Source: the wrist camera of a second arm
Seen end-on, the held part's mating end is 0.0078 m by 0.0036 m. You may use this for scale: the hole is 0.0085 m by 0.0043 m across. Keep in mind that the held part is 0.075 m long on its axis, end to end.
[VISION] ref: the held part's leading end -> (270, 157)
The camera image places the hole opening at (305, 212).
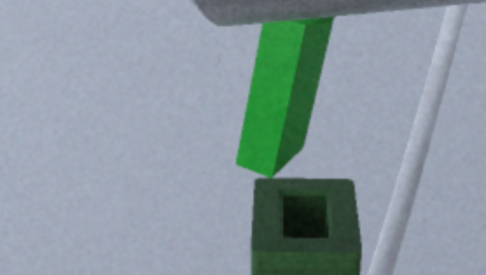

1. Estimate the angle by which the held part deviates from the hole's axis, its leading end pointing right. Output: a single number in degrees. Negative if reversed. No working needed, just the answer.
-11
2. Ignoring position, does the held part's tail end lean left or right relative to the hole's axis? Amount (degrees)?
11° right
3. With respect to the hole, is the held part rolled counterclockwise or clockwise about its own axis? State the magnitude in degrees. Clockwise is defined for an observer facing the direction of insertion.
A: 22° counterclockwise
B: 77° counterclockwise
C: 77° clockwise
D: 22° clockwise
D
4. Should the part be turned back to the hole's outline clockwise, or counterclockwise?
counterclockwise
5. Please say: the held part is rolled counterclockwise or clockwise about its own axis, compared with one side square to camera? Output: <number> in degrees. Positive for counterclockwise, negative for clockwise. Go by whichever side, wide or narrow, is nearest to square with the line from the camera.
-18
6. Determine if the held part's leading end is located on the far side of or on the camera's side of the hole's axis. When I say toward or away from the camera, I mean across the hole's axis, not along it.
Camera's side
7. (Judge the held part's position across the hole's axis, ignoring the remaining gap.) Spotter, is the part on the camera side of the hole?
Yes
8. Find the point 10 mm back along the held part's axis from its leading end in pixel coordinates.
(292, 53)
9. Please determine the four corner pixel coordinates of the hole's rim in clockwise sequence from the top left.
(283, 191), (326, 192), (329, 236), (282, 235)
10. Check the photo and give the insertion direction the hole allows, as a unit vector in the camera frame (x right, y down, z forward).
[-0.02, 0.82, 0.57]
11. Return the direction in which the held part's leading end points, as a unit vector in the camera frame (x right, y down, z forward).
[-0.20, 0.80, 0.56]
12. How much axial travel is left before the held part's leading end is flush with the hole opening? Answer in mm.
6 mm
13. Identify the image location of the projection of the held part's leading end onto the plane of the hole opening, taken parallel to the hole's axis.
(269, 219)
